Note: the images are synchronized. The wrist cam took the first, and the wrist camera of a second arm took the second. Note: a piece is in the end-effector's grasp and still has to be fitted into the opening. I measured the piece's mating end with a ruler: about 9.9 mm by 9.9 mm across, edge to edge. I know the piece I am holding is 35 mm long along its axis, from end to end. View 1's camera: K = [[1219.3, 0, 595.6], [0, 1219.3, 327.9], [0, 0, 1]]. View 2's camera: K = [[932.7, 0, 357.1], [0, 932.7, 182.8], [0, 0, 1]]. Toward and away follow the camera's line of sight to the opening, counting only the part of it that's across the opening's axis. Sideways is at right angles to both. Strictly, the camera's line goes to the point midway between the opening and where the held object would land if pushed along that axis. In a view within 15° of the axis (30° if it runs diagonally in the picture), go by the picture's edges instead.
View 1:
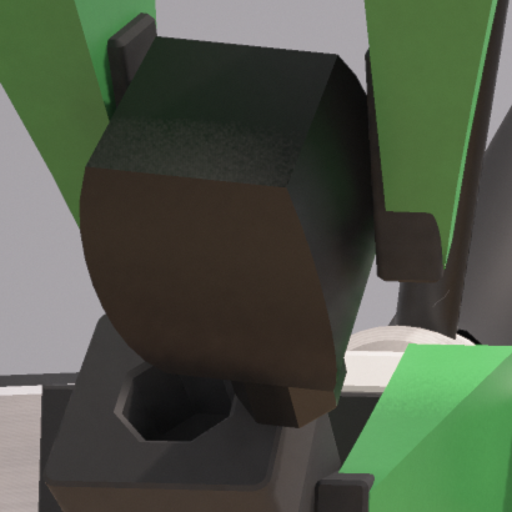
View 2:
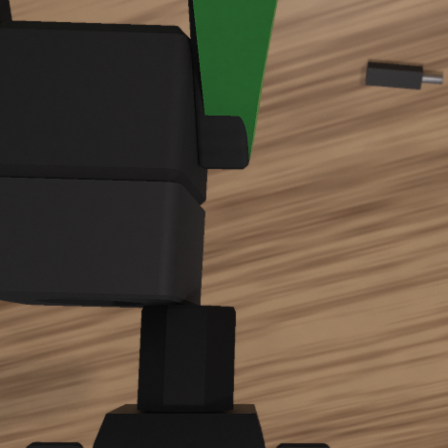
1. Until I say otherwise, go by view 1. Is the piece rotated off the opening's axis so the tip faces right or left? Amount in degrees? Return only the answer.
1° left
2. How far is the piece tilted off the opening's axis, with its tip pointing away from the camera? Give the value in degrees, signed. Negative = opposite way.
+1
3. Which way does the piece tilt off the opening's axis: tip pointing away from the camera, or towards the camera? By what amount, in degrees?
1° away
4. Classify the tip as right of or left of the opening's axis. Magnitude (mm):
10.2 mm right
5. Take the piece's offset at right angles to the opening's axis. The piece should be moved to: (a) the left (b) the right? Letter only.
a
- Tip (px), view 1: (292, 386)
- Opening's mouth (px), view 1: (179, 393)
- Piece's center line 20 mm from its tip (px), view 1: (255, 247)
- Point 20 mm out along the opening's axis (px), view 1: (120, 253)
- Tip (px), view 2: (190, 306)
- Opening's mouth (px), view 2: (92, 302)
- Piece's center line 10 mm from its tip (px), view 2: (186, 400)
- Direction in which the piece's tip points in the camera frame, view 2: [0.01, -0.98, 0.17]
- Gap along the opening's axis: 0.2 mm
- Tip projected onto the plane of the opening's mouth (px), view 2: (190, 304)
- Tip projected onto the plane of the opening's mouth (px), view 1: (293, 387)
